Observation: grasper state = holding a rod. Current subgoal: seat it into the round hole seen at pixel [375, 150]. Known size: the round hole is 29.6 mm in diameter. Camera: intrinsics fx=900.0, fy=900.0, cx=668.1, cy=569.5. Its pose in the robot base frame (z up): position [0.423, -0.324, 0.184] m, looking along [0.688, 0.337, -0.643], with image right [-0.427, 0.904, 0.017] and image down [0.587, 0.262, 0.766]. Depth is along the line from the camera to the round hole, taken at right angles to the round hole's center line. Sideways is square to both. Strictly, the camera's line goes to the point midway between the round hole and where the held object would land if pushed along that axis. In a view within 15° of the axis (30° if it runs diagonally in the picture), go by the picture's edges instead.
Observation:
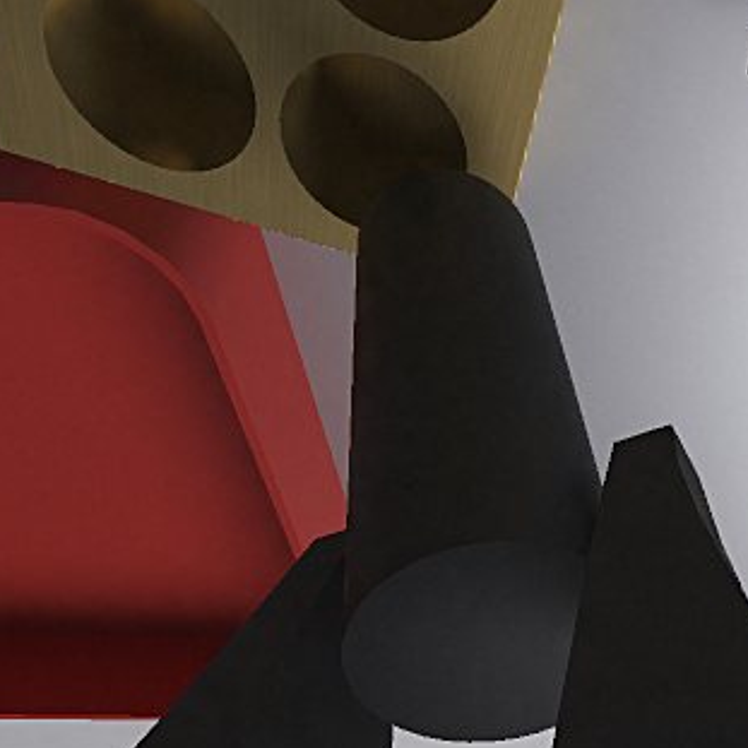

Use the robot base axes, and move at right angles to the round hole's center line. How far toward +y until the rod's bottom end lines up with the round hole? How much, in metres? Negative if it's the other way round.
-0.015
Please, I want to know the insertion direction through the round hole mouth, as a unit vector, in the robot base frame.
[0.00, 0.00, -1.00]
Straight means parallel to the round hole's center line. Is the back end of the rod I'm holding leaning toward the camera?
Yes.
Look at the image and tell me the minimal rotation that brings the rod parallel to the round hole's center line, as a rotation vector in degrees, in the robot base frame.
[8, 11, 0]
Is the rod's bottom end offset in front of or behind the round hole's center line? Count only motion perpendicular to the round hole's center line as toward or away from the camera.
Behind
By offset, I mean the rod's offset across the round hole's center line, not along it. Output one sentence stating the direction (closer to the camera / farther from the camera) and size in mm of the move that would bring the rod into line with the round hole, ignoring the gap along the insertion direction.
Move it 4 mm closer to the camera.
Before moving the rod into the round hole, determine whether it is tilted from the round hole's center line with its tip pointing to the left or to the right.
Left
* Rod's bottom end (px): (447, 256)
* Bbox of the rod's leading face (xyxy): [356, 169, 532, 334]
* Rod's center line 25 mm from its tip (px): (457, 333)
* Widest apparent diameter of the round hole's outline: 205 px
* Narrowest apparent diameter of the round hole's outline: 161 px
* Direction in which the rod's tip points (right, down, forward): [-0.23, -0.68, 0.70]
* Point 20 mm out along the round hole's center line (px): (349, 213)
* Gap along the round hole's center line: 0.015 m
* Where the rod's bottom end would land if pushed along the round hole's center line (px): (459, 210)
